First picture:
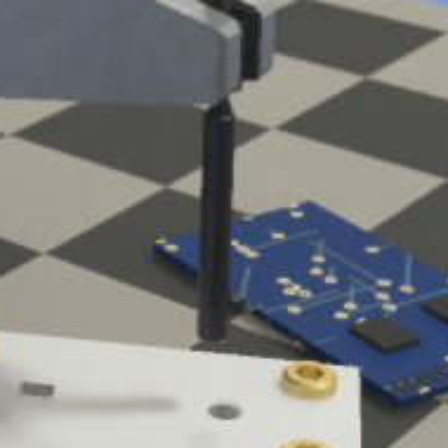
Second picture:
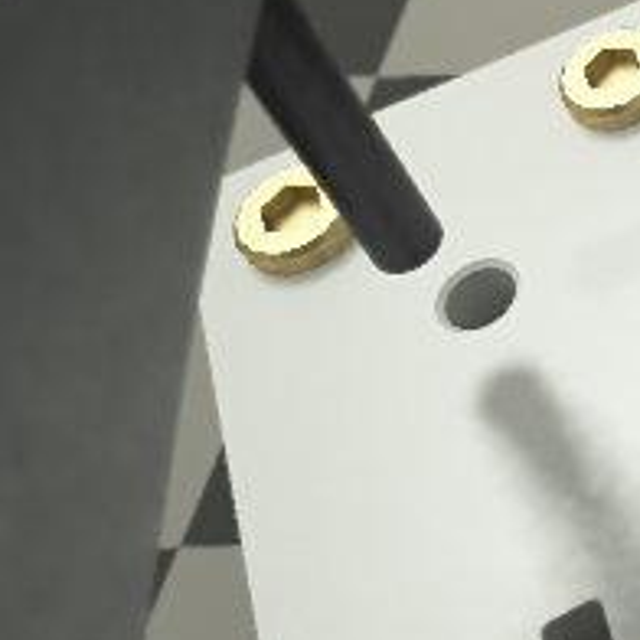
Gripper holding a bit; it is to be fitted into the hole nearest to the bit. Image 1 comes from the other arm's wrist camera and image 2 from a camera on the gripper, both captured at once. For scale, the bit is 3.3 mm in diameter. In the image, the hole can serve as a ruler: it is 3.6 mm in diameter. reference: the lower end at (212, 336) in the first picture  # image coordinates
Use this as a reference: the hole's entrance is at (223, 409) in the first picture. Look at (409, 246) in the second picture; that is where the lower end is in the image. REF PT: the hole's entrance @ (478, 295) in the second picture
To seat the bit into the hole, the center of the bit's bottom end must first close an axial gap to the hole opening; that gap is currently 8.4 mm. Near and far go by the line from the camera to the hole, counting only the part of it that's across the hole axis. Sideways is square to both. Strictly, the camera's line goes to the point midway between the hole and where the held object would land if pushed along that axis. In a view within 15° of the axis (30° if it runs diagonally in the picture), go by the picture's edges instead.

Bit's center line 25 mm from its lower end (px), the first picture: (218, 127)
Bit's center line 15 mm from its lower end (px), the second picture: (292, 73)
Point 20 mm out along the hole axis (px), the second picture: (324, 77)
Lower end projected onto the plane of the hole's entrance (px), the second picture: (469, 329)
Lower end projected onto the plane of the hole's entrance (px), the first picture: (207, 404)
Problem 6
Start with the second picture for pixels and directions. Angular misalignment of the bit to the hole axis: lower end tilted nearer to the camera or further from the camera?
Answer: Further
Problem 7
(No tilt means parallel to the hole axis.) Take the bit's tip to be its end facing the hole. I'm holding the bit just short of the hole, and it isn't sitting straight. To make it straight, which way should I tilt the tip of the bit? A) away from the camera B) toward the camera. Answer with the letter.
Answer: B
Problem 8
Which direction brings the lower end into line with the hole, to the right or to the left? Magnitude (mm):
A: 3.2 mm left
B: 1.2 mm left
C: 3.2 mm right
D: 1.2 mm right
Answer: D
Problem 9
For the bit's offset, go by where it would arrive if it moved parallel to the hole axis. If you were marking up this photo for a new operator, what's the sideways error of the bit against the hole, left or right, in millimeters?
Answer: Left, 1.2 mm
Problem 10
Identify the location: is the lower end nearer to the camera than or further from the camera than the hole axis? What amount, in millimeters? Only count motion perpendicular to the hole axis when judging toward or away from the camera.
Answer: Nearer, 1.5 mm
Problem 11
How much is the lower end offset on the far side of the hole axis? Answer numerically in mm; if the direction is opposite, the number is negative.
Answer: -1.5
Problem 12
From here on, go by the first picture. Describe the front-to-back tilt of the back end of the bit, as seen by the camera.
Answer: Leaning toward the camera
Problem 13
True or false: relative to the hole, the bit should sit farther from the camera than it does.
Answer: False
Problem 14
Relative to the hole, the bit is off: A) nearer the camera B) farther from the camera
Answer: B
